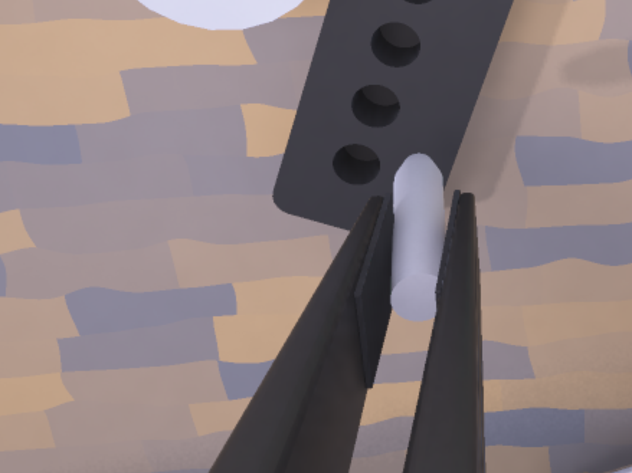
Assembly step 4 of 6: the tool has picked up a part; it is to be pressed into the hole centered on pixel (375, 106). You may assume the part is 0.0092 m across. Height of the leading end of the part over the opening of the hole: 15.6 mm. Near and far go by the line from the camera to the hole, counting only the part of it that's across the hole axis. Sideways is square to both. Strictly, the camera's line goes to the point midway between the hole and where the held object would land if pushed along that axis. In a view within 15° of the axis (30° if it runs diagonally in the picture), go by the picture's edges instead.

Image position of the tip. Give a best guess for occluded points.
(418, 166)
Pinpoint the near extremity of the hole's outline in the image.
(382, 85)
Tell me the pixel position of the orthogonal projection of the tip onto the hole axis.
(361, 141)
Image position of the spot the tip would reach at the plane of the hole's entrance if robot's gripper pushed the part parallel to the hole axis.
(428, 129)
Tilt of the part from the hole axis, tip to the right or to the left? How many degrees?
Left, 8°
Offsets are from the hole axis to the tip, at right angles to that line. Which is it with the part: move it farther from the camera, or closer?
Move it closer to the camera, 1.8 mm.
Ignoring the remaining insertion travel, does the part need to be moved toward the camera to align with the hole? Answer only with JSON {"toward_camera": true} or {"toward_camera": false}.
{"toward_camera": true}
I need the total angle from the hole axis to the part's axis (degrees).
8°
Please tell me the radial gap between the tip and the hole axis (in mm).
12.1 mm
